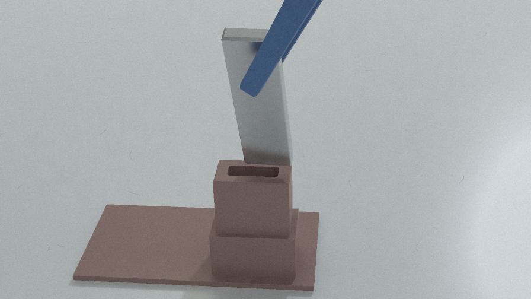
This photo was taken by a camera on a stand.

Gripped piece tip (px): (269, 160)
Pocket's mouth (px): (253, 171)
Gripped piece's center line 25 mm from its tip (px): (261, 107)
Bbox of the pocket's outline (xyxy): [226, 165, 279, 177]
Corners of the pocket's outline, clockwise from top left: (229, 165), (279, 167), (277, 177), (226, 175)
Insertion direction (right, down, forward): [0.02, 0.87, 0.49]
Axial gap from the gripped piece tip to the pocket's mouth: 3.6 mm
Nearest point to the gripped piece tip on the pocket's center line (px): (252, 161)
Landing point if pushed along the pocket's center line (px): (269, 169)

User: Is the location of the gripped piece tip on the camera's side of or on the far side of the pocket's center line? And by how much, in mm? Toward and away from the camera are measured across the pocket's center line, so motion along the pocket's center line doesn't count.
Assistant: 0.7 mm to the far side

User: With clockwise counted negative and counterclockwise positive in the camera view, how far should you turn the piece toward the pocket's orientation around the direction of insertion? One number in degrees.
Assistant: +5°

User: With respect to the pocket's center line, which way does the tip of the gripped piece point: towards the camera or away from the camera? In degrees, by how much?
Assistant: 20° away

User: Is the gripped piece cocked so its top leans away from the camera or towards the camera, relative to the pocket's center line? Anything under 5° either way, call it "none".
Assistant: Towards
